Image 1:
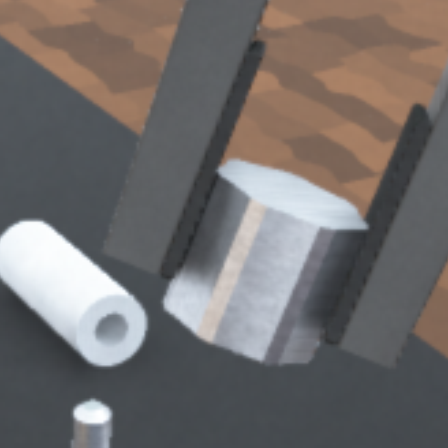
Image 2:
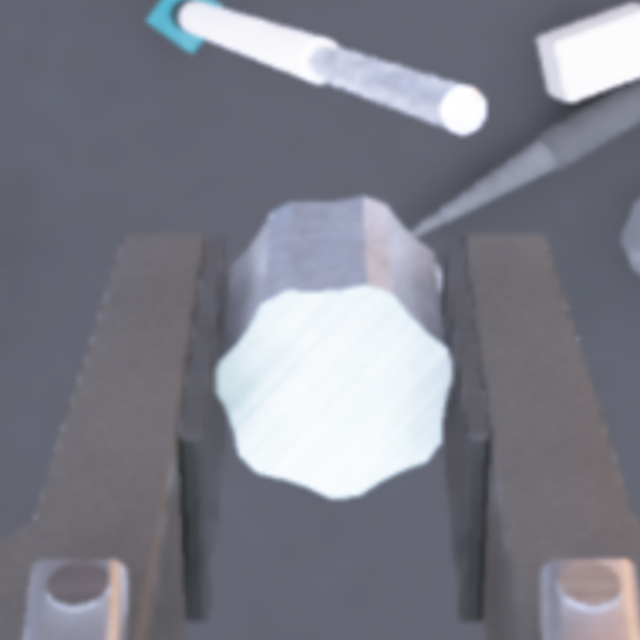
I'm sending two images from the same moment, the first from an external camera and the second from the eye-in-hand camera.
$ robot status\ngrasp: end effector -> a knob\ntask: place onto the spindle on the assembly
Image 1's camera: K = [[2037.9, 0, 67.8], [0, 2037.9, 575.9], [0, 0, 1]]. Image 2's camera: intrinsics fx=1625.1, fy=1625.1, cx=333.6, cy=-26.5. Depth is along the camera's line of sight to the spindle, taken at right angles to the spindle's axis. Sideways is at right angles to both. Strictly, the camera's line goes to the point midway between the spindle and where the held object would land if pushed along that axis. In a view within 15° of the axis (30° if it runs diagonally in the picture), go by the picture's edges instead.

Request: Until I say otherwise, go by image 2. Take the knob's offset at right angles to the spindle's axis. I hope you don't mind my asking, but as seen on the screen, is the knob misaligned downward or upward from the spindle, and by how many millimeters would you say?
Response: Downward, 24.2 mm

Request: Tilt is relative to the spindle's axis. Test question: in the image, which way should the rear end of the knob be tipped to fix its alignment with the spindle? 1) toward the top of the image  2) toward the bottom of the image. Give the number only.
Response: 1

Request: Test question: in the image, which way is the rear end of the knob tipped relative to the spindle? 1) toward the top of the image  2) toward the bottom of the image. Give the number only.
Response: 2

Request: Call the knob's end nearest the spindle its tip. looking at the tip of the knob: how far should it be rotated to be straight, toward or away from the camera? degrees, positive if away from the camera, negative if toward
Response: -7°

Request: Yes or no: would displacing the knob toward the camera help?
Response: No

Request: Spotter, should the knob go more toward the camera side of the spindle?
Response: No

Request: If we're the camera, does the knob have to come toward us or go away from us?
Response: away from us
